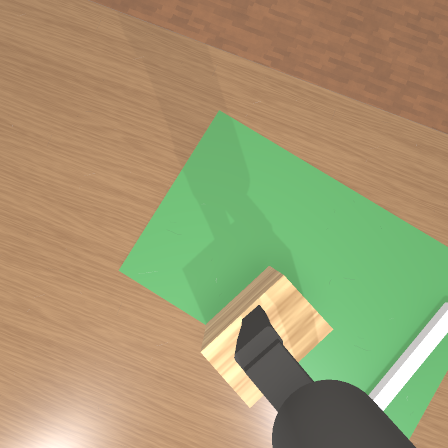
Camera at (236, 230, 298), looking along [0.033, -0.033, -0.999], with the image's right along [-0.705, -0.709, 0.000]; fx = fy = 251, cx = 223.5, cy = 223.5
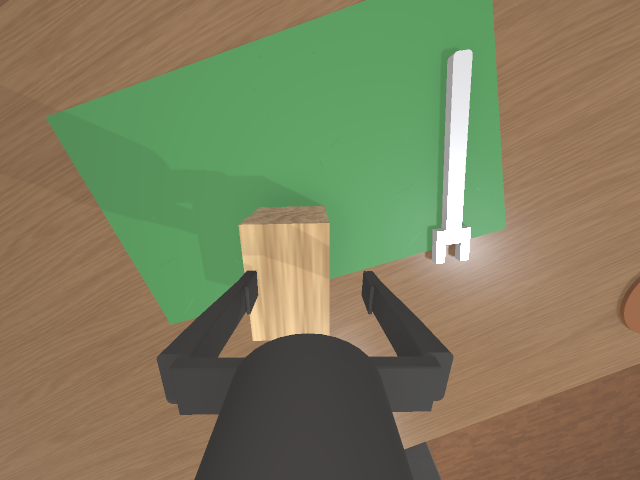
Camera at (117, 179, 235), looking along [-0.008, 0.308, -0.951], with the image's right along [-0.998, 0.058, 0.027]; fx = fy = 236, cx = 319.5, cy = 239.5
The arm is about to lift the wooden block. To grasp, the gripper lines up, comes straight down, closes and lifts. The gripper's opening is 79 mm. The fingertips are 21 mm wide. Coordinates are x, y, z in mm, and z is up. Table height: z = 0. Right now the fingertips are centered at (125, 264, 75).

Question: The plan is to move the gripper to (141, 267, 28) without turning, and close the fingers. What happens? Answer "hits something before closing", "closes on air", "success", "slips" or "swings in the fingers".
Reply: success
